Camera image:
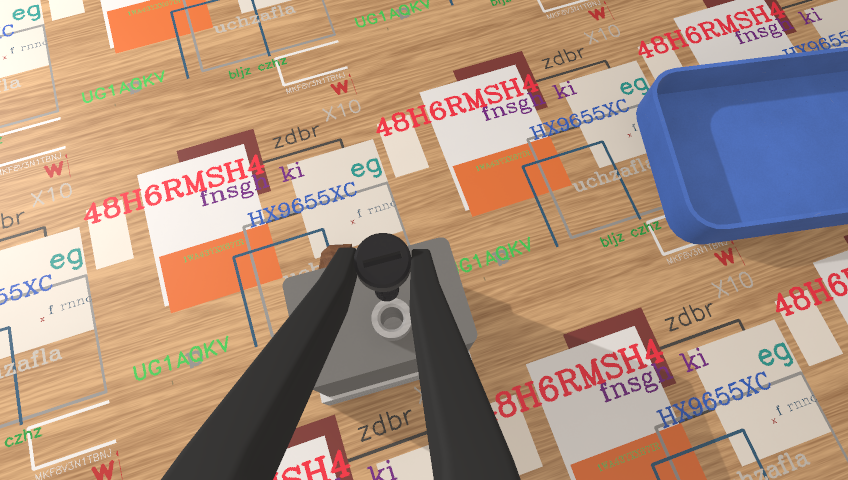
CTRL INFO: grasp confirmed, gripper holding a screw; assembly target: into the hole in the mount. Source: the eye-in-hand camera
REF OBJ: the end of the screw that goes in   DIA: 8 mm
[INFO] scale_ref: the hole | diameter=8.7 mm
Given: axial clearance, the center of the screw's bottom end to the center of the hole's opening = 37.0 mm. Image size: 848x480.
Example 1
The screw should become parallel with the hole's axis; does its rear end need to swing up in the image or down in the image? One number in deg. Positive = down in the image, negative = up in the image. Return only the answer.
-1
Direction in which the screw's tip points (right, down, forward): [-0.02, 0.31, 0.95]
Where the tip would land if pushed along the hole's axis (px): [391, 312]
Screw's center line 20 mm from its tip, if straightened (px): [384, 273]

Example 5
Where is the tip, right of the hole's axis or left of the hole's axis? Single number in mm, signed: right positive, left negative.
-0.3
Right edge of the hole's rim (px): [403, 317]
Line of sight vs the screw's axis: 13°
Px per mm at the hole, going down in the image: 2.6
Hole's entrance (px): [391, 317]
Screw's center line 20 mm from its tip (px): [384, 274]

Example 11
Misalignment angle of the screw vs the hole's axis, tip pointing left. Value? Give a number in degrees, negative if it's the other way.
0

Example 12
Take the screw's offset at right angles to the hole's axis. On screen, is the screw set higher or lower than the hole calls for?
higher

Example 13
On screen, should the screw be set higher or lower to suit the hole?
lower
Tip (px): [387, 289]
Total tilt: 1°
